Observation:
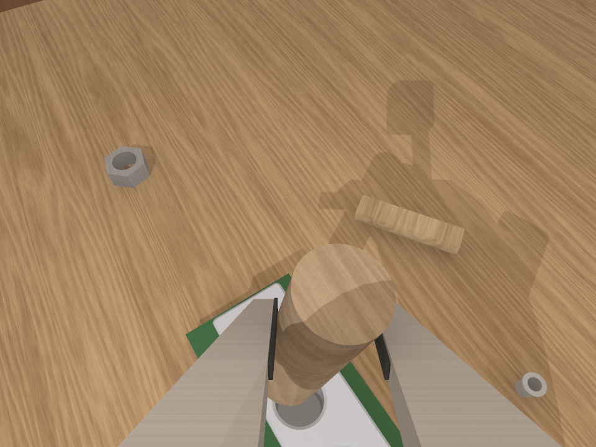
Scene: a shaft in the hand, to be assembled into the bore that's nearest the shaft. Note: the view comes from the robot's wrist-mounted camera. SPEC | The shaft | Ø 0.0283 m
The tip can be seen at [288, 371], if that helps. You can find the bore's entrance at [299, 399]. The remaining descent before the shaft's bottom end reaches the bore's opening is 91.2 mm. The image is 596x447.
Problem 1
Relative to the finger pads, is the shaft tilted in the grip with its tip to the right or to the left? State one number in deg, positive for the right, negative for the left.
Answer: -9.9

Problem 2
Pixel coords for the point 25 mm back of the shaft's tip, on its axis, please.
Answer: [298, 357]

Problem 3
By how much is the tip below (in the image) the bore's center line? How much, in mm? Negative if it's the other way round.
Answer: 3.4

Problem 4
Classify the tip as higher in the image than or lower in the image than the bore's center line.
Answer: lower

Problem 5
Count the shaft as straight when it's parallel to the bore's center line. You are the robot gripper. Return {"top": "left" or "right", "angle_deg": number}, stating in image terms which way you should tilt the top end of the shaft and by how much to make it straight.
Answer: {"top": "left", "angle_deg": 9.9}

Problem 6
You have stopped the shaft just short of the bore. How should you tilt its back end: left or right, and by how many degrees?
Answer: Left, 9.9°

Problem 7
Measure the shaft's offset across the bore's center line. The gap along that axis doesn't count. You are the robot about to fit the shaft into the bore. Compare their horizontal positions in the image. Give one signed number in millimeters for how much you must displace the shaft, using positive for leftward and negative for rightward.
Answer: -5.0 mm

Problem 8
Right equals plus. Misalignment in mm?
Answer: -5.0 mm

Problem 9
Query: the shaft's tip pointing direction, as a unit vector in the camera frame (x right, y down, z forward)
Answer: [-0.17, 0.52, 0.84]

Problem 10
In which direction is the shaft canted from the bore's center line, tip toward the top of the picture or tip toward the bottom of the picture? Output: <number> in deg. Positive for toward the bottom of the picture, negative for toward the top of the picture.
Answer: 0.0

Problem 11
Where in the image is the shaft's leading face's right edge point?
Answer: [319, 372]

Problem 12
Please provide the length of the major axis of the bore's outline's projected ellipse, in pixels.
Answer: 53 px

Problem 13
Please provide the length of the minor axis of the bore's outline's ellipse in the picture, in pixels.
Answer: 49 px

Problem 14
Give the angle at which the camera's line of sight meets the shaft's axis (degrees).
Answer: 15.2°

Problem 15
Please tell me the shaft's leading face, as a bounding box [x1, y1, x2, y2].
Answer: [257, 340, 319, 405]

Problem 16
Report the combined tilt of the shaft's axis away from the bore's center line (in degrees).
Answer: 9.9°
